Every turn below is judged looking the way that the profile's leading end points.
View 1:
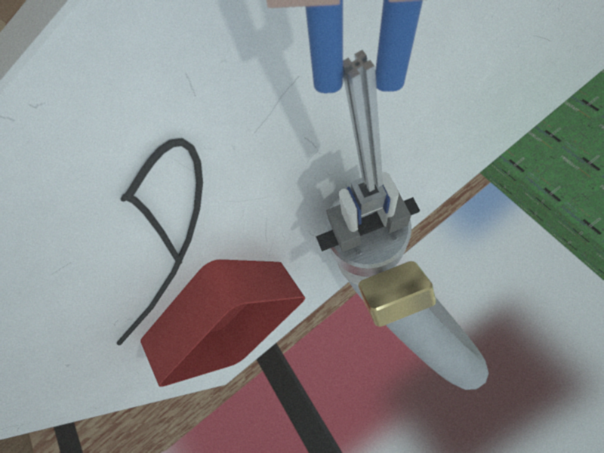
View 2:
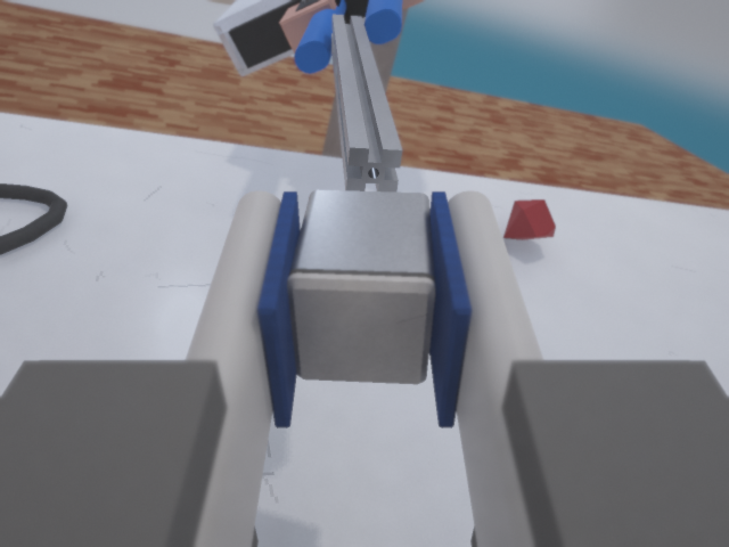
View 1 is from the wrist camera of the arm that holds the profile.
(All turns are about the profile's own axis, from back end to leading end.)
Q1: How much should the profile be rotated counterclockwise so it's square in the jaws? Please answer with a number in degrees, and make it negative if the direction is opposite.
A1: -28
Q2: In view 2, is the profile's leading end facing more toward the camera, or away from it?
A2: Toward
